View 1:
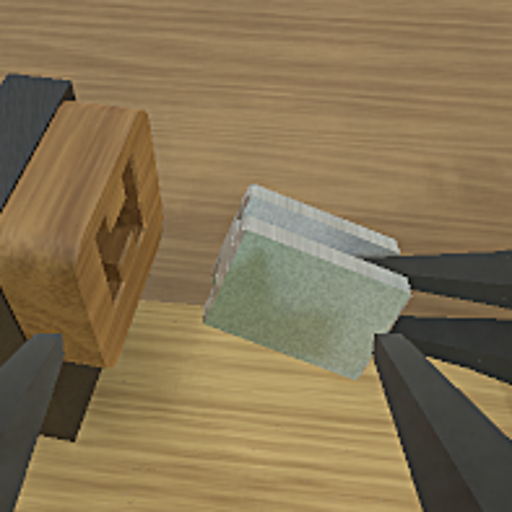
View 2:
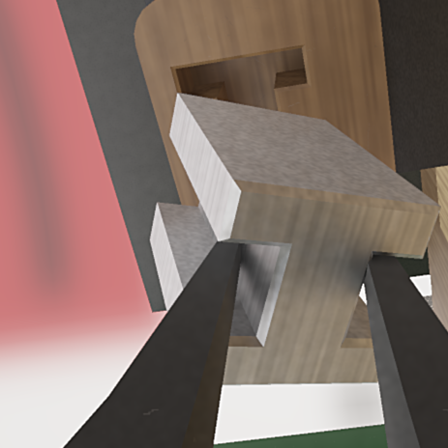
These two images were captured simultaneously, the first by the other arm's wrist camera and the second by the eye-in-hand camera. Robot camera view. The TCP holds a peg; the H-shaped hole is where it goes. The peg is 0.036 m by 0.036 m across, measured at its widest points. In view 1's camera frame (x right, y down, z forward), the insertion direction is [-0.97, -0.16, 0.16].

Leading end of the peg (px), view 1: [225, 250]
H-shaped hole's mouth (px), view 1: [123, 231]
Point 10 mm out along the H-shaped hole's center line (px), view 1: [152, 236]
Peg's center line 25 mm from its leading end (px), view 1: [296, 277]
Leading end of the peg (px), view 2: [237, 177]
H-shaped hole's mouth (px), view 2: [250, 120]
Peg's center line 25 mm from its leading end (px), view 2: [265, 220]
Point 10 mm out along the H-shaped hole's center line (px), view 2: [248, 132]
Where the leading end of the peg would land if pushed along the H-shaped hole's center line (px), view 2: [248, 127]
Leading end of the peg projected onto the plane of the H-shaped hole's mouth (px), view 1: [121, 234]
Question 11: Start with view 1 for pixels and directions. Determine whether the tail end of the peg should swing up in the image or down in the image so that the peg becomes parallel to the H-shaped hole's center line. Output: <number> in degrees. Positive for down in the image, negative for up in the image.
-12
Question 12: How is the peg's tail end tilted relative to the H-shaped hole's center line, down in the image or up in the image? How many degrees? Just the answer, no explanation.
12 deg down
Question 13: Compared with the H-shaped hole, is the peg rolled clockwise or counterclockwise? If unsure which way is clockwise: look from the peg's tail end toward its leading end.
Clockwise
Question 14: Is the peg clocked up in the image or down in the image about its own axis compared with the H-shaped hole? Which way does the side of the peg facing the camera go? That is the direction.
Up
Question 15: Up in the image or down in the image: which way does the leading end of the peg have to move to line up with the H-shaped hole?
Up
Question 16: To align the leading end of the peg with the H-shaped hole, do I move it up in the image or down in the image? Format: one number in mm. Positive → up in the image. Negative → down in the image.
1.0
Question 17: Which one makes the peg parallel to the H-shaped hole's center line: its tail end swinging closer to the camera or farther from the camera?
Closer
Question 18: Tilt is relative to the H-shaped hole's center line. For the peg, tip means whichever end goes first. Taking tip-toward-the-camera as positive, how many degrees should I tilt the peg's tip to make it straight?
-15 degrees
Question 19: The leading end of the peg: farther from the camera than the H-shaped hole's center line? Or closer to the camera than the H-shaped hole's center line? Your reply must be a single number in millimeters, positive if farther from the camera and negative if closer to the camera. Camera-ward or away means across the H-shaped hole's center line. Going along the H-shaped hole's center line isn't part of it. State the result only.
-2.1
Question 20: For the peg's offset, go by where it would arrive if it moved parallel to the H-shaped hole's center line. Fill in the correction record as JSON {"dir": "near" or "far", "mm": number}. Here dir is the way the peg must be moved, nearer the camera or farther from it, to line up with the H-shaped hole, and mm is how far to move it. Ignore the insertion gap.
{"dir": "far", "mm": 2.1}
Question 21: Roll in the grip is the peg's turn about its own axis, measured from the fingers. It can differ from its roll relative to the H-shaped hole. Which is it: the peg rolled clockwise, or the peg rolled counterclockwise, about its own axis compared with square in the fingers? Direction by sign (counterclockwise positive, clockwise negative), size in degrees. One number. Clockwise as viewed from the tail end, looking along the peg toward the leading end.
-15
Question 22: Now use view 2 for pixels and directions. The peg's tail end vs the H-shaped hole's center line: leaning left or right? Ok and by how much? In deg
18 deg right
